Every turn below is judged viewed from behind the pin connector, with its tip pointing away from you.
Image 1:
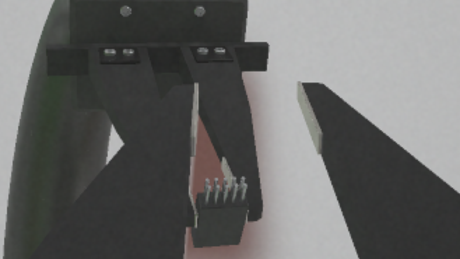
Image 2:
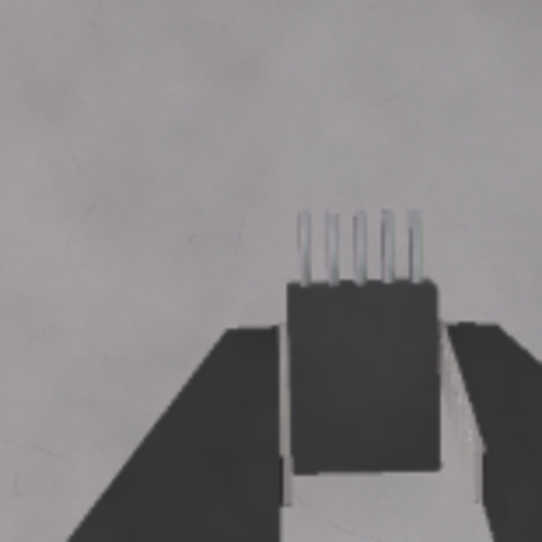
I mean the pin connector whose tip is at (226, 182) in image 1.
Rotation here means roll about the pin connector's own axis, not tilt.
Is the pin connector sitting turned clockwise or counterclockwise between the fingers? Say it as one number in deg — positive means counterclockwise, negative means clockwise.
1
